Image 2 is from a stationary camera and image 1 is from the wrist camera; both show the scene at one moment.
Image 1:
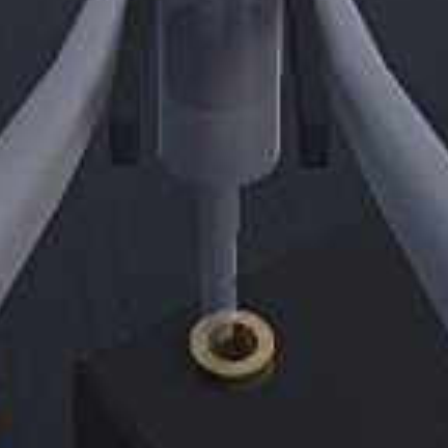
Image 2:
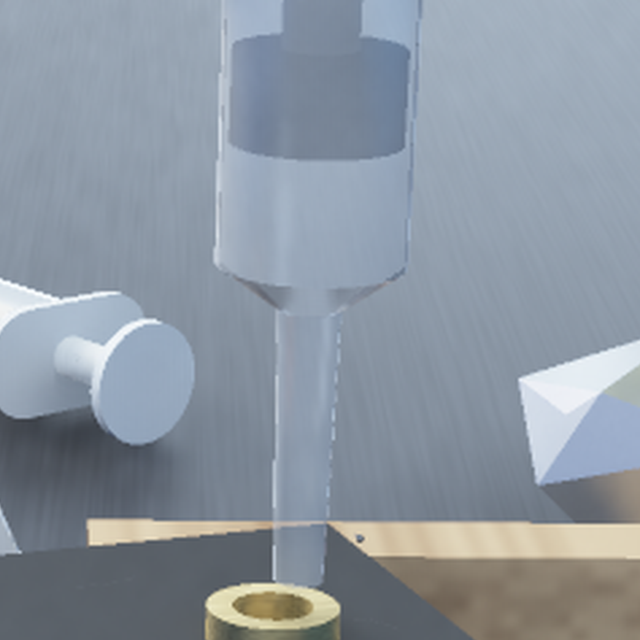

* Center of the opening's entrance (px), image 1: [232, 341]
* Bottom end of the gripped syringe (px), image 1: [218, 328]
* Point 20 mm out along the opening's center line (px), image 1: [233, 178]
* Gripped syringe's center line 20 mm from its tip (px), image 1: [219, 164]
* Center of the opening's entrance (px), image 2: [273, 606]
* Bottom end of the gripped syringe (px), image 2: [297, 579]
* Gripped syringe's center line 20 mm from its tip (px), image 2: [310, 291]
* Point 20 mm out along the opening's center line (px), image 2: [284, 319]
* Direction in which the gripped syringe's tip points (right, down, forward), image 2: [-0.02, 0.93, 0.37]
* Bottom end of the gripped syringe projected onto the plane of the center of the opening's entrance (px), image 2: [296, 606]
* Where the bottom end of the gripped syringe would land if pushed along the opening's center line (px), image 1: [217, 344]
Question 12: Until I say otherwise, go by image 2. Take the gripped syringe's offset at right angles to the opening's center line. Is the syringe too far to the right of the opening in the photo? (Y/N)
Y
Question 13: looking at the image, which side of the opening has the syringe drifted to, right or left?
right
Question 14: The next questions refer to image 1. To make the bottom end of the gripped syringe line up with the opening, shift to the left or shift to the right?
Right
